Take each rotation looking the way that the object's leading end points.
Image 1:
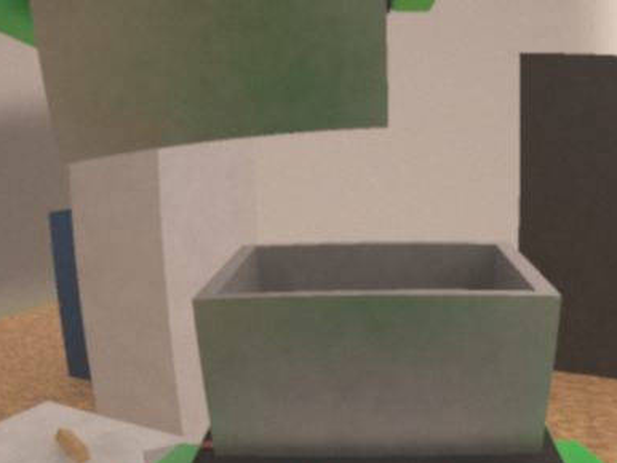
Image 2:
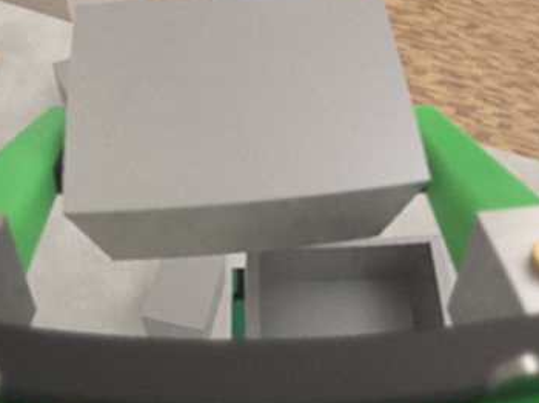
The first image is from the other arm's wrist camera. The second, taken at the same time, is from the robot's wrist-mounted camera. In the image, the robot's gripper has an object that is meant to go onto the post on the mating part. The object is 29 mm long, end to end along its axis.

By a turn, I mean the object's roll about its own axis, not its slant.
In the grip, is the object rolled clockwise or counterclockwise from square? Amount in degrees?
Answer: counterclockwise, 5°
